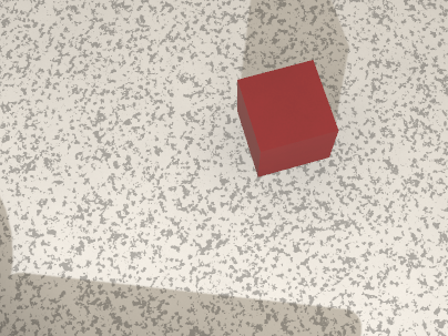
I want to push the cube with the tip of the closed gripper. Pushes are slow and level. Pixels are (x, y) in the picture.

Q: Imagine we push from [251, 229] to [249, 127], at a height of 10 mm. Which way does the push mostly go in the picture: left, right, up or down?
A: up

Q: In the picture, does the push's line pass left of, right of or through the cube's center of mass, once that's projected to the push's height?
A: Left of it

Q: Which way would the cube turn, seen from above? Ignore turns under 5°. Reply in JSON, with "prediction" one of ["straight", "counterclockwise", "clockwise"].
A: {"prediction": "clockwise"}
